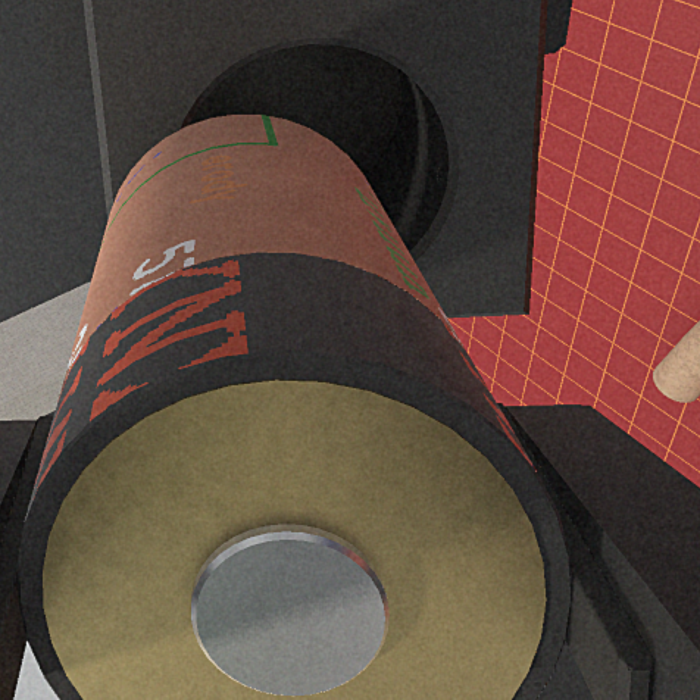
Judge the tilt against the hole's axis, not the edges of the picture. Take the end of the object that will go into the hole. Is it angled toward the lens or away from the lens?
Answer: Away from the lens
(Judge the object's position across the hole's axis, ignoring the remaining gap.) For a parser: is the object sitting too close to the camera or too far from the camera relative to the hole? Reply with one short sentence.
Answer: It is too far from the camera.
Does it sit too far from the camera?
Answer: Yes.
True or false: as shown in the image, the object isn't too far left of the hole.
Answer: False
